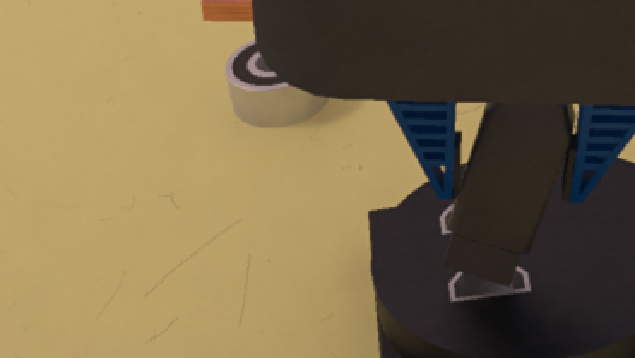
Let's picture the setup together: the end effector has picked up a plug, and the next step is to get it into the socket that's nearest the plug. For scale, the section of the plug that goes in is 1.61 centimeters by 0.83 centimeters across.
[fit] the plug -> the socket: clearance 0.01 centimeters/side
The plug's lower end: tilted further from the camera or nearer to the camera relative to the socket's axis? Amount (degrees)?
Nearer, 1.5 degrees
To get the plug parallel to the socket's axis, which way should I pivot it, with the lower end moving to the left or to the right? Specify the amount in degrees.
Right, 20.8 degrees
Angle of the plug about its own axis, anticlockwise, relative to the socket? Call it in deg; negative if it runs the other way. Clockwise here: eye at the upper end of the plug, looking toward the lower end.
-14.0
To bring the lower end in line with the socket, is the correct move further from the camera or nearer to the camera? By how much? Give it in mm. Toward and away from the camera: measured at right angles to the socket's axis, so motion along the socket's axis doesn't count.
Further, 0.1 mm
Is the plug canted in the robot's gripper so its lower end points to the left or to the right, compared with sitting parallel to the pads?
Left
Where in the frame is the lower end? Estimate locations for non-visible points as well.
(478, 267)
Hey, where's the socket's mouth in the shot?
(488, 281)
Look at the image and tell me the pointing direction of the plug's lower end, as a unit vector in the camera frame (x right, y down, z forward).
[-0.21, 0.75, 0.62]
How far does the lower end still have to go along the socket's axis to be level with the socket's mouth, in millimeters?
4.8 mm
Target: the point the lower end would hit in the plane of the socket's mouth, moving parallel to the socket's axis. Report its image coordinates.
(480, 282)
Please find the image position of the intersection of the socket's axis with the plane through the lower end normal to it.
(486, 266)
